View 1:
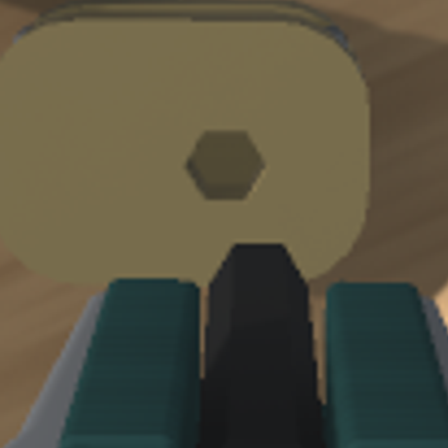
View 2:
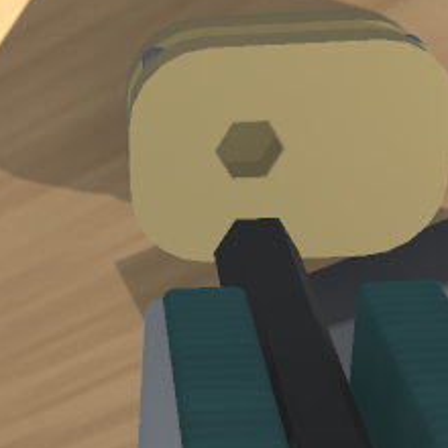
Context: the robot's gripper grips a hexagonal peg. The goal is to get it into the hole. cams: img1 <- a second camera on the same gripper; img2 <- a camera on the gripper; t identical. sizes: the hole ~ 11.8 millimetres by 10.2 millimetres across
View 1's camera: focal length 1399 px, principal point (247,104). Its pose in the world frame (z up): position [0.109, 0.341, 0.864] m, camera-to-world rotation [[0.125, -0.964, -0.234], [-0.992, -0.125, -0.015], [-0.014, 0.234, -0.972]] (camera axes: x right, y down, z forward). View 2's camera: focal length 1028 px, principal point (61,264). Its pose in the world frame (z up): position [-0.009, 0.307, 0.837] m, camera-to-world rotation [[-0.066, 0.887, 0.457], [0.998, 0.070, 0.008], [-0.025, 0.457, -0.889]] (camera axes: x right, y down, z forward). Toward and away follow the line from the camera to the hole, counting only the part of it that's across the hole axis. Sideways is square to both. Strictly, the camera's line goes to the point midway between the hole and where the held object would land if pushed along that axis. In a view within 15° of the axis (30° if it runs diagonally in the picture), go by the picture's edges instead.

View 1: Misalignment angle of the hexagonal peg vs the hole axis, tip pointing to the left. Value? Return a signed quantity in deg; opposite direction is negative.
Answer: 0.8

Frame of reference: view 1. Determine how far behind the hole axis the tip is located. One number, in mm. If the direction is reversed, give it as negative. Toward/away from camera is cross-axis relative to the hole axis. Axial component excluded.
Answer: 1.6

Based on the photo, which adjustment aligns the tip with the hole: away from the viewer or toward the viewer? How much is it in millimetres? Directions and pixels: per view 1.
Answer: toward, 1.6 mm
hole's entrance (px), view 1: (225,166)
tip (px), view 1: (258,285)
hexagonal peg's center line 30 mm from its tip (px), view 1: (260,398)
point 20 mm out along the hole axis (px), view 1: (221,208)
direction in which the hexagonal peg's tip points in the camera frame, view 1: [0.00, -0.23, 0.97]
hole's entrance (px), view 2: (249,150)
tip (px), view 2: (255,251)
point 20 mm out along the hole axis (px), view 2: (267,196)
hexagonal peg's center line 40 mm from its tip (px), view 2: (307,426)
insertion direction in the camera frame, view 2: [0.02, -0.46, 0.89]
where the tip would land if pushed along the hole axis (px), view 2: (220,141)
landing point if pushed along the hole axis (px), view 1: (260,179)

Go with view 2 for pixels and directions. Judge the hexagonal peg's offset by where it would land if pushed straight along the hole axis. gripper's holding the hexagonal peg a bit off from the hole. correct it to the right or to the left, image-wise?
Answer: to the right

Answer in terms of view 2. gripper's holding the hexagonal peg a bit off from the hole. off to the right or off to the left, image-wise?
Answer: to the left
